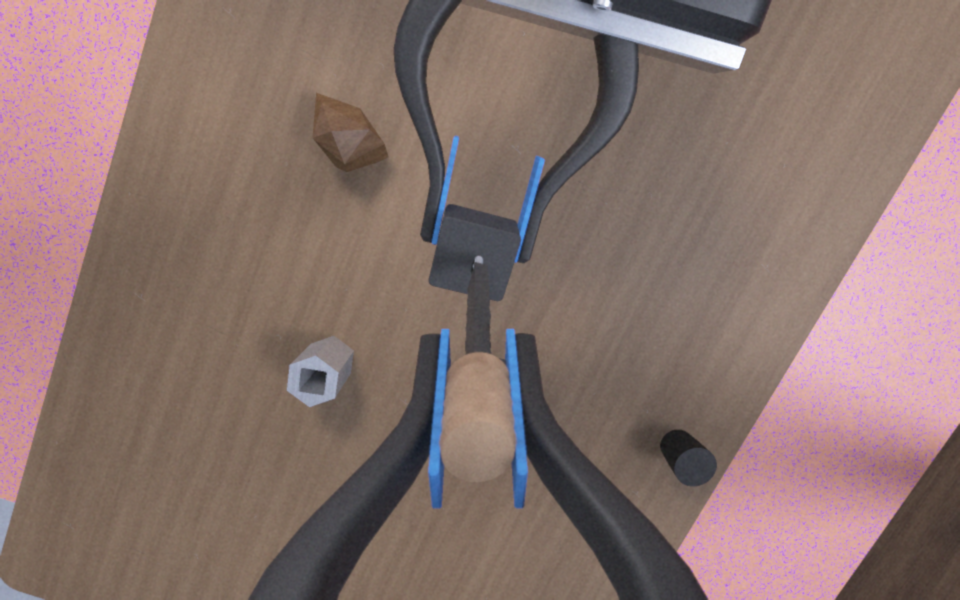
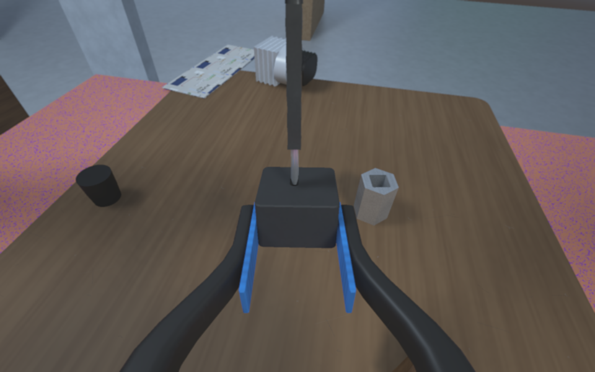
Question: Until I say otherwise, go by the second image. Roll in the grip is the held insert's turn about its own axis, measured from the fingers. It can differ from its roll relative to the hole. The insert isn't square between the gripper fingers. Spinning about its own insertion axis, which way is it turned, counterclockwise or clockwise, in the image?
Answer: clockwise
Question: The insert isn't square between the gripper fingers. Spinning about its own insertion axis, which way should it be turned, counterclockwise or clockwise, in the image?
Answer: counterclockwise
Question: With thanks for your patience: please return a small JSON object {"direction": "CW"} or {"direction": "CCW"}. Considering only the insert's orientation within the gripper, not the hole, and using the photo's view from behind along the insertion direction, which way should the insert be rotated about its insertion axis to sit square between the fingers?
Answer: {"direction": "CCW"}
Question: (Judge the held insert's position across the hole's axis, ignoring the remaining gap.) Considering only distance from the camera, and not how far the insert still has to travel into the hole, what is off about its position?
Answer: It is too close to the camera
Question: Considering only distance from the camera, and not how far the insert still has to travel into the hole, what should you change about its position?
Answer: Move it farther from the camera
